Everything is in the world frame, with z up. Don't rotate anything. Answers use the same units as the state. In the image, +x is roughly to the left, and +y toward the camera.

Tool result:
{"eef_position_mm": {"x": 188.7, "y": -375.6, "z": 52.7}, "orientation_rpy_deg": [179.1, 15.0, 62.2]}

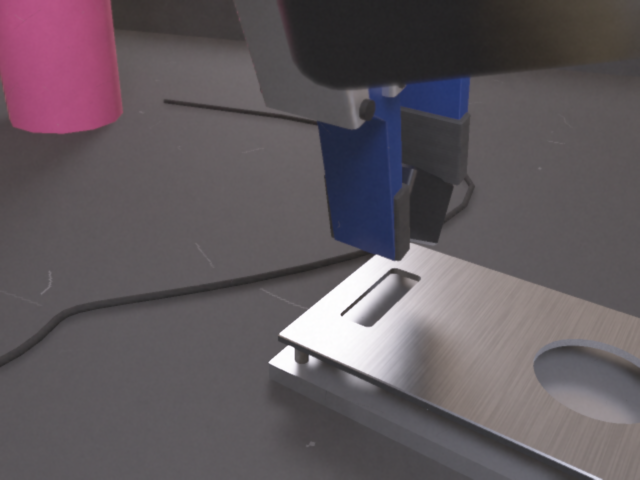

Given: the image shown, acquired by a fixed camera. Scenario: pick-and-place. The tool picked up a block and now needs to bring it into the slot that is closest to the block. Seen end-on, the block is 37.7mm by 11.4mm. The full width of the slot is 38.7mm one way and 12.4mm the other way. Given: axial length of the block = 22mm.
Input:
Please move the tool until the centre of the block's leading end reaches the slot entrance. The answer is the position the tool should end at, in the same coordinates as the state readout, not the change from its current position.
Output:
{"x": 193.4, "y": -378.5, "z": 28.4}

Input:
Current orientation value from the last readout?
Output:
[179.1, 15.0, 62.2]

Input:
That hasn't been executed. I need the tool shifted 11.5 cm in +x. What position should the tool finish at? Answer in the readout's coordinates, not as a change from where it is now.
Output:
{"x": 303.7, "y": -375.6, "z": 52.7}
